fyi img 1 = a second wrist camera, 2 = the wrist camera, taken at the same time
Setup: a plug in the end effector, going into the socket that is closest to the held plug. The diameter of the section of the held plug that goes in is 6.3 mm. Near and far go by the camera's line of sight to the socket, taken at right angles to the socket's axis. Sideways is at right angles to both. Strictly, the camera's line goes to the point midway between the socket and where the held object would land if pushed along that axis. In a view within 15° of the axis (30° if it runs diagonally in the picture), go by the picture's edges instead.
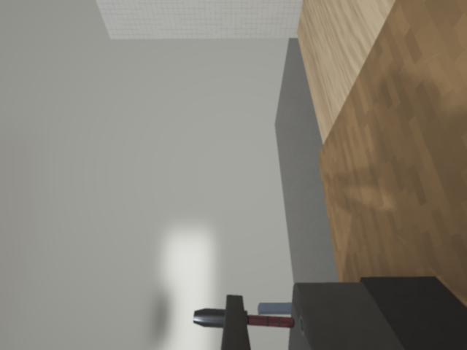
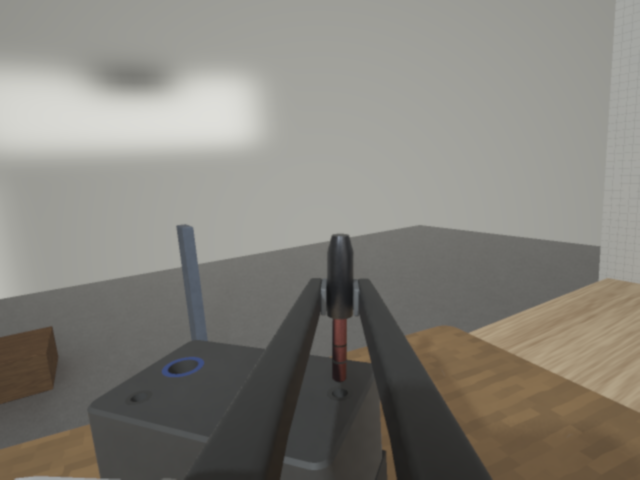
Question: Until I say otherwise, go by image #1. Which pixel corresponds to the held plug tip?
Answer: (293, 322)
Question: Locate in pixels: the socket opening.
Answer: (301, 325)
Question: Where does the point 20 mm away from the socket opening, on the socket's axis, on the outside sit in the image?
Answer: (270, 325)
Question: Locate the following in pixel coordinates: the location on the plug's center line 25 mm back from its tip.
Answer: (254, 320)
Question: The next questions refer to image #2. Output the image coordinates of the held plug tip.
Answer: (339, 379)
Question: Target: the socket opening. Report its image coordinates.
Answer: (339, 393)
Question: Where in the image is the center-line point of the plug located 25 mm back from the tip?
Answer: (339, 325)
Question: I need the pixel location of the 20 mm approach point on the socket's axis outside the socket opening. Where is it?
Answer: (337, 349)
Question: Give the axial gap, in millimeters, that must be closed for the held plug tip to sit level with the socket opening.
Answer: 4.5 mm
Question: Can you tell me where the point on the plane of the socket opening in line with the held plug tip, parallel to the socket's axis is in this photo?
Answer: (339, 389)
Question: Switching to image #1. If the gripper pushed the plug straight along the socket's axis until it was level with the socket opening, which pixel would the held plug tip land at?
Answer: (300, 322)
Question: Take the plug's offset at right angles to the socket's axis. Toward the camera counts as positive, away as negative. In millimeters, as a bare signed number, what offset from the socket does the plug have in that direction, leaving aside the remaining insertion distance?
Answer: -2.8
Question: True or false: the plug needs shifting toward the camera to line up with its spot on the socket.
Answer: True
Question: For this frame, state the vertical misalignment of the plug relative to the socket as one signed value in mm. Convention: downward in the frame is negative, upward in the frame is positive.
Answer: +1.5 mm
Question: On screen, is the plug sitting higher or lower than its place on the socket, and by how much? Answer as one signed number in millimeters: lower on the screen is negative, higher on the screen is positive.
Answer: +1.5 mm
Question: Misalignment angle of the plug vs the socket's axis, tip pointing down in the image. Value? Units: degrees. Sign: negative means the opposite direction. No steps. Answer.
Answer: 3.4
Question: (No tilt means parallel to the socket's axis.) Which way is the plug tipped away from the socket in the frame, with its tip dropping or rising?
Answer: dropping
